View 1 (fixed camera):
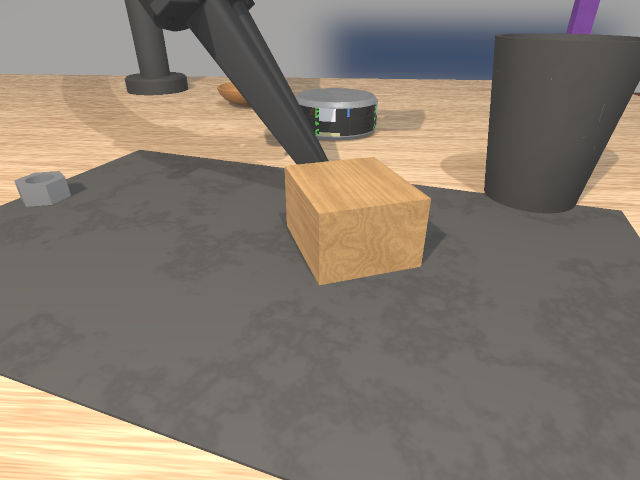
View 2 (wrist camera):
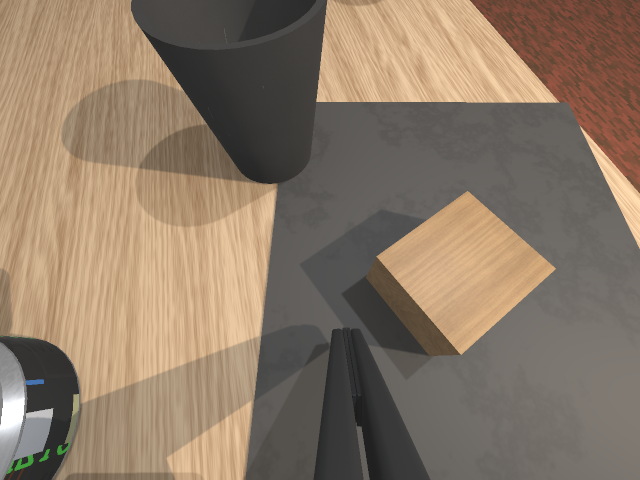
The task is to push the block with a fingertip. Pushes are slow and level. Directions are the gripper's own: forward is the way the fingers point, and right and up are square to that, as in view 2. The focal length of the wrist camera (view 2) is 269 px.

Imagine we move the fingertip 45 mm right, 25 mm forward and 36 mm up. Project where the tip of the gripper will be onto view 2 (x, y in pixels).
(424, 253)

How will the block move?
It slides, and turns clockwise by about 30° (seen from above).

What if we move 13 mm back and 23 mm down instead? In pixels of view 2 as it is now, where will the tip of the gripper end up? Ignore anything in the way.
(348, 401)

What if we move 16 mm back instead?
(349, 359)
